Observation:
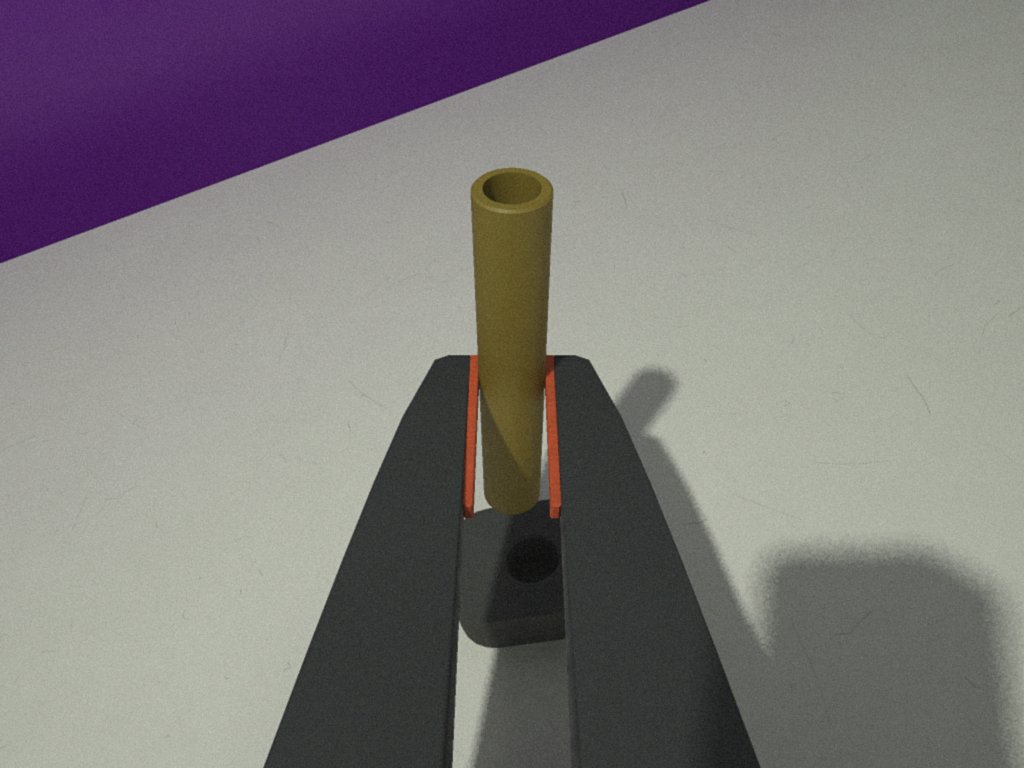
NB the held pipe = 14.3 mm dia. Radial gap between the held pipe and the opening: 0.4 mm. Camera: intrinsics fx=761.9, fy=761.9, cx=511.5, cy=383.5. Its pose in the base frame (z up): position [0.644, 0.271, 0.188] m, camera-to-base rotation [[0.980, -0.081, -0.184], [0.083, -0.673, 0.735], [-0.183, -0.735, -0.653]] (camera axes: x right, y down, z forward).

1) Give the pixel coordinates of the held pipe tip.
x=512, y=490

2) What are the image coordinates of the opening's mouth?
x=531, y=558

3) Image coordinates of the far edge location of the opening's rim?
x=525, y=537

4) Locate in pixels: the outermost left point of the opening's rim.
x=505, y=565

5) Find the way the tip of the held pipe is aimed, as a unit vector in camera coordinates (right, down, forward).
[0.00, 0.69, 0.72]

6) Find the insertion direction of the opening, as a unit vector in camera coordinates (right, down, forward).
[0.18, 0.73, 0.65]

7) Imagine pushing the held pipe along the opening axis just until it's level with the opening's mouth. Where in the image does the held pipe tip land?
x=531, y=558

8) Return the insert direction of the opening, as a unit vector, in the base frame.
[0.00, 0.00, -1.00]

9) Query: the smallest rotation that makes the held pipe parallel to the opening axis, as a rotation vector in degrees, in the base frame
[-3, -11, 0]

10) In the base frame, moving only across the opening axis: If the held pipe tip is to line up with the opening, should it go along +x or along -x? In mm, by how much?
+x, 0.2 mm

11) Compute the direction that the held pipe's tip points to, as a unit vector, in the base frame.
[-0.19, 0.06, -0.98]

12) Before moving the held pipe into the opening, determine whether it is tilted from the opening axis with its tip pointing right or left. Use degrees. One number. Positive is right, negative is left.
-9

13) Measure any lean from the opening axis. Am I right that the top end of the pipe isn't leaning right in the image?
No

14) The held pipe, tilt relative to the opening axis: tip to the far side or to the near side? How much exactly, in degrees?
far side, 7°
